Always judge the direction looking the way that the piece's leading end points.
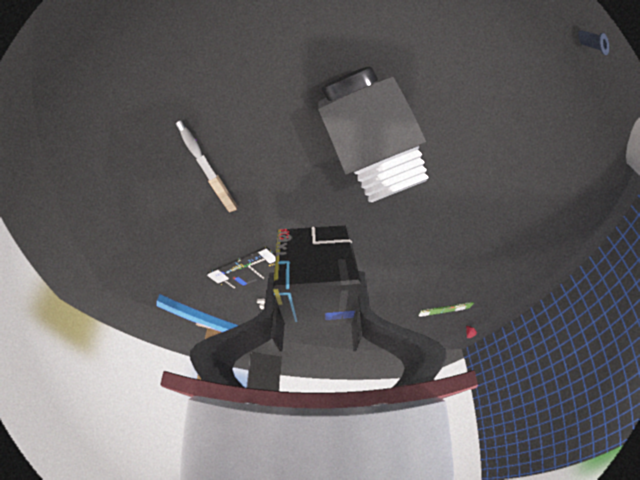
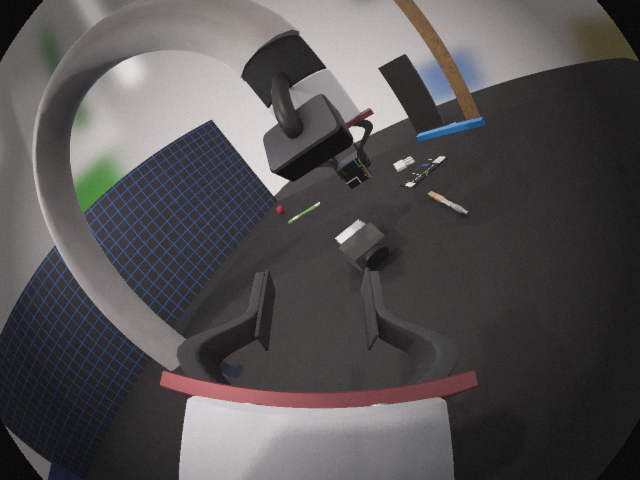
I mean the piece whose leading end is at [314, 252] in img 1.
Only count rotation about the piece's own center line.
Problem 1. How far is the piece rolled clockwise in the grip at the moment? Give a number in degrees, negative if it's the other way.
+4
